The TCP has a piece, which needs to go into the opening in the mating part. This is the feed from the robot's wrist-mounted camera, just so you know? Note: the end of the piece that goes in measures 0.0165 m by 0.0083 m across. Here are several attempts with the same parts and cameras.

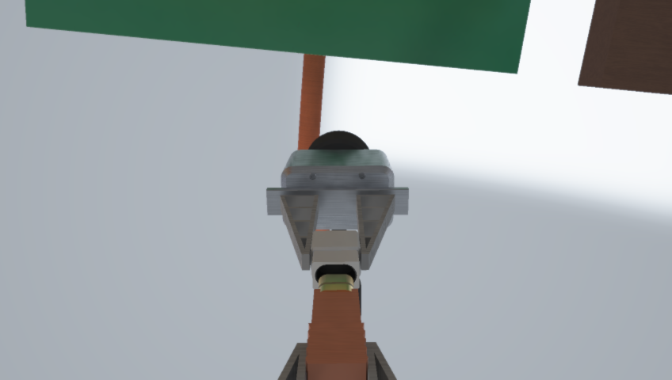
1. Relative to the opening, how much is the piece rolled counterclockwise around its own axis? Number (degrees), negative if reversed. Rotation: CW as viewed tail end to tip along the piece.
0

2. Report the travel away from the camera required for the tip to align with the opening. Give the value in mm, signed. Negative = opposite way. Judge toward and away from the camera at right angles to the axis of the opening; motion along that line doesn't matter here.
0.0

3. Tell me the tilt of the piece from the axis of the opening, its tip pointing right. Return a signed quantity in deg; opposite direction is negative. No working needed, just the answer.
0

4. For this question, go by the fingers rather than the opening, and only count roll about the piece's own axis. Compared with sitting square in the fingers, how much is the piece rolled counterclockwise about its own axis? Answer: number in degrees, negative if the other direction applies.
0

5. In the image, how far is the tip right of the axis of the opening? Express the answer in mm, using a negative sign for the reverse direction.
0.0
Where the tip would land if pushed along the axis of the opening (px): (335, 275)
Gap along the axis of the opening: 6.4 mm

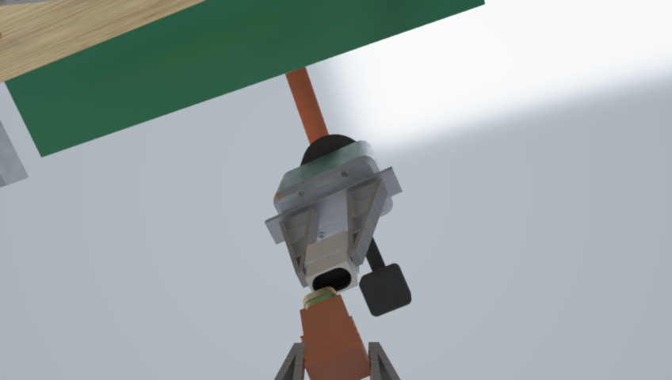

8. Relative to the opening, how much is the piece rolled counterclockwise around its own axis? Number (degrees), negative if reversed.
-5

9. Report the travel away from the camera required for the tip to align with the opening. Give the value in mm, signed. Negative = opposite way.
-2.8

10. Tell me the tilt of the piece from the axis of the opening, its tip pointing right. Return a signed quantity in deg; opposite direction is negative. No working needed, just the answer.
-7

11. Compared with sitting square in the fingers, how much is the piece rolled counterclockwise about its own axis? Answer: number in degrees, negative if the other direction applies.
+19

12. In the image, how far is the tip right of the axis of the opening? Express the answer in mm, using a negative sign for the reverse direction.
-5.7
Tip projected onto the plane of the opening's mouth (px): (320, 286)
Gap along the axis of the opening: 11.3 mm

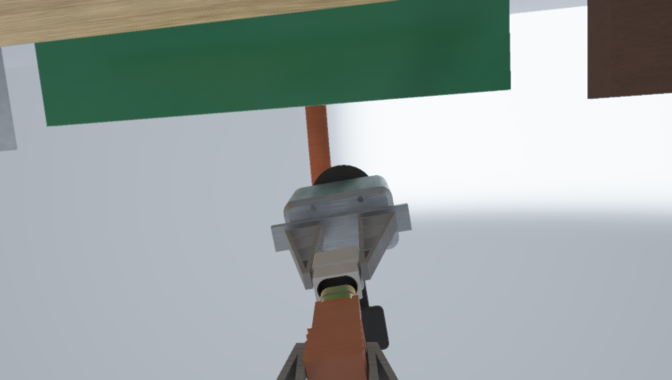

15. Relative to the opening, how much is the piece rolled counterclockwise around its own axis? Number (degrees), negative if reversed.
0

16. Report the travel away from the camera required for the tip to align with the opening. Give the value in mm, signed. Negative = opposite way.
+0.6

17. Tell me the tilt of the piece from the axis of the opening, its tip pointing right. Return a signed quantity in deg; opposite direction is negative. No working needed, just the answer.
0

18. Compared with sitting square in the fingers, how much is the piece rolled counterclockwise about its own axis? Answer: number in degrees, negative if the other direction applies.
+10

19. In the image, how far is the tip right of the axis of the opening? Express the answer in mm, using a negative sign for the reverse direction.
+0.4
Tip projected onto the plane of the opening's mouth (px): (338, 287)
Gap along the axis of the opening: 8.3 mm

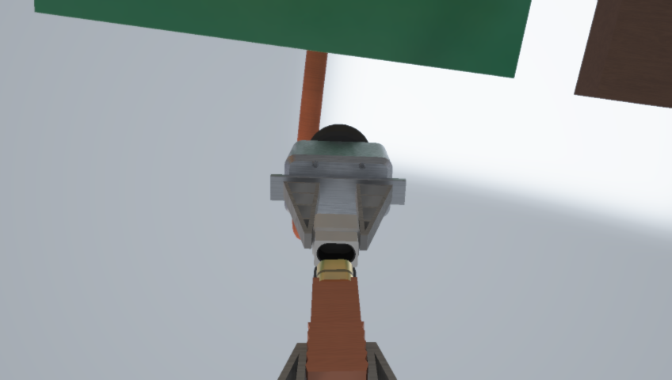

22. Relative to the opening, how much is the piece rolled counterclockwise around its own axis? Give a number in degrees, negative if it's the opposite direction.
+2

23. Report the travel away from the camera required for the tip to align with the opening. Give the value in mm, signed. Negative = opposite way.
+4.8

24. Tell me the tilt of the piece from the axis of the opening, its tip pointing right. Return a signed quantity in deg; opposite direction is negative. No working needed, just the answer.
0

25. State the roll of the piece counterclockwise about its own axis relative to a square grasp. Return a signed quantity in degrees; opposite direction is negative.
0

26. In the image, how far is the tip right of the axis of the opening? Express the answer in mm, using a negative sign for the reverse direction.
-0.8
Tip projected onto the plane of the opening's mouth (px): (334, 245)
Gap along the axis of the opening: 25.1 mm

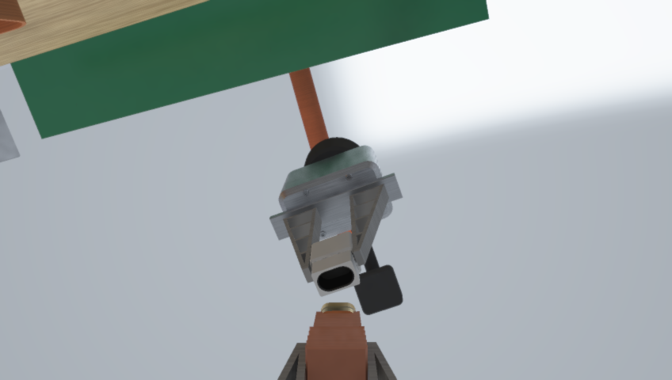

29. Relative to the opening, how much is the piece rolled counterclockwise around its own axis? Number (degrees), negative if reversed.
-20

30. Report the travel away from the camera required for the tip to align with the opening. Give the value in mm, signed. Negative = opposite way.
-2.7

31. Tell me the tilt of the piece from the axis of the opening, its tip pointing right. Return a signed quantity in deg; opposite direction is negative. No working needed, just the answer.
+1

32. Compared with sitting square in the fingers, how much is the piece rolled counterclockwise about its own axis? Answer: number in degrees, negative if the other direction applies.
0

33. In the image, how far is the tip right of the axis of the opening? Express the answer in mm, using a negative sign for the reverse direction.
+1.0
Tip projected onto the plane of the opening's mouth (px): (337, 283)
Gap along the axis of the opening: 27.3 mm

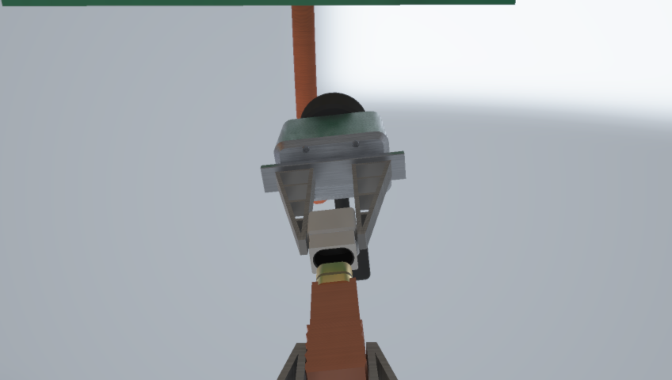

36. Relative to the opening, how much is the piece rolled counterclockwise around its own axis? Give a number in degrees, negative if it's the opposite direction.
0

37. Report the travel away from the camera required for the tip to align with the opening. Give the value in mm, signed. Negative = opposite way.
+0.2

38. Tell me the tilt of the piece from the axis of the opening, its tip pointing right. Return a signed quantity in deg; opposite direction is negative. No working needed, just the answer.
0

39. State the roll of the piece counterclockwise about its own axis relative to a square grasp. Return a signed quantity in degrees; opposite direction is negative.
+6

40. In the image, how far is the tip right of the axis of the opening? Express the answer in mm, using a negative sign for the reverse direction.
+0.1
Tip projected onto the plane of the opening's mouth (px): (333, 258)
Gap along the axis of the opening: 9.8 mm
